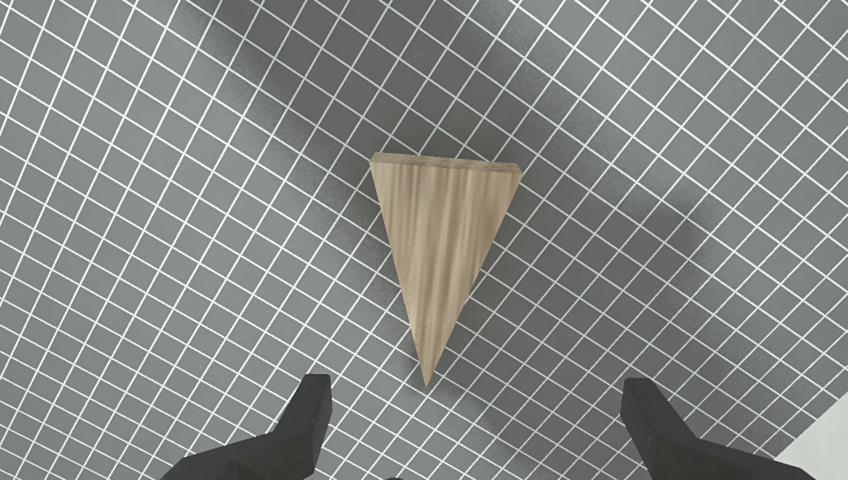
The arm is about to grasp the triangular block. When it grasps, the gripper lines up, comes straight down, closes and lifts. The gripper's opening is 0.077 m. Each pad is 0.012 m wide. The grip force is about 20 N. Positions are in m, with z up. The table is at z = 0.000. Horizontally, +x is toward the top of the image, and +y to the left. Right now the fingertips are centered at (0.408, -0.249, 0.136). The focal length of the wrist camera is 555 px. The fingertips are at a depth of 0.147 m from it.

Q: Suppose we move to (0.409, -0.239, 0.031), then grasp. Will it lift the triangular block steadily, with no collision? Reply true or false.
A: false
